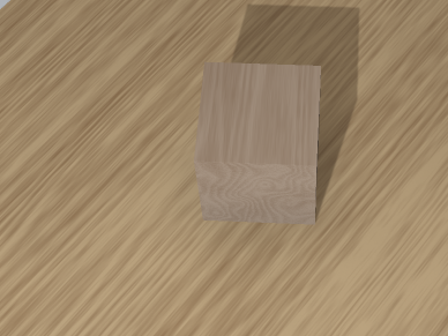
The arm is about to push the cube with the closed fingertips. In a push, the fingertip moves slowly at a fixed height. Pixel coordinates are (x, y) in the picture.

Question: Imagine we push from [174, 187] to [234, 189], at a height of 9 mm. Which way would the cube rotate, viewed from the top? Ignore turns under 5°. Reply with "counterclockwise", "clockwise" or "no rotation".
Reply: counterclockwise
